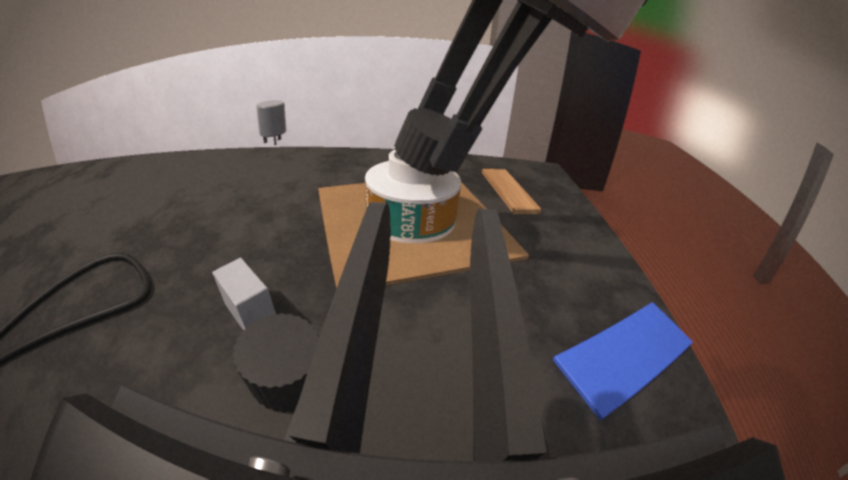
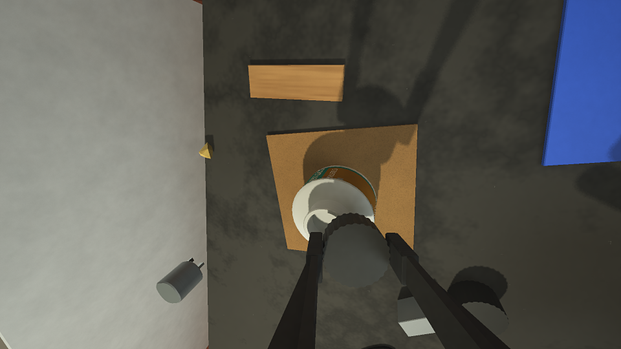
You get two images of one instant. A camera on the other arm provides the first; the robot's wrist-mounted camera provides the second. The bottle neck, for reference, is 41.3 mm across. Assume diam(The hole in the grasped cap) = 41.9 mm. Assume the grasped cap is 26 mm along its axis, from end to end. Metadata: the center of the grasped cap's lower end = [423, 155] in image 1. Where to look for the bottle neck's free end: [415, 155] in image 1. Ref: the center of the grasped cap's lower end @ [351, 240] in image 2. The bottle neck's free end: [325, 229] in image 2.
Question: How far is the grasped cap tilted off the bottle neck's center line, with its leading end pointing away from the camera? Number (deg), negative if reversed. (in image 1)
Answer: 11.0

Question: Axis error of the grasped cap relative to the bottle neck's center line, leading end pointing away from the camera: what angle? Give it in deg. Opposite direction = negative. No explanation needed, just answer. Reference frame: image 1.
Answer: 11.0

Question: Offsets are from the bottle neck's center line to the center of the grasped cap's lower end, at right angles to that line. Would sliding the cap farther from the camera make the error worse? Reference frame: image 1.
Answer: No

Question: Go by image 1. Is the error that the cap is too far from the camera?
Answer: No
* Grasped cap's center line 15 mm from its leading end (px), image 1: [432, 138]
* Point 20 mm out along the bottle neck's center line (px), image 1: [416, 131]
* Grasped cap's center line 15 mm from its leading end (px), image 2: [353, 248]
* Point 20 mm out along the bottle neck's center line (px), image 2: [318, 244]
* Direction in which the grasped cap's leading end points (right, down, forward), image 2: [0.06, -0.10, 0.99]
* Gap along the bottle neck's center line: 9 mm
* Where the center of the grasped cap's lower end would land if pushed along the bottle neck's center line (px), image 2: [353, 233]
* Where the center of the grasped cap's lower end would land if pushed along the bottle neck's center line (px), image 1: [422, 166]

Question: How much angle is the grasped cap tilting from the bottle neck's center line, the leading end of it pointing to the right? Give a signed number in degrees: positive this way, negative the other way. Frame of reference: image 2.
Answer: -10.2

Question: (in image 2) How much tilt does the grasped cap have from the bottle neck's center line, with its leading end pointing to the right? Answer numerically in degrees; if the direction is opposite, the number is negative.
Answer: -10.2

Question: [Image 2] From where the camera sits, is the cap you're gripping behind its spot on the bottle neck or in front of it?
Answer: In front

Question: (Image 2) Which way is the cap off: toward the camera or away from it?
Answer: Toward the camera, 7 mm.
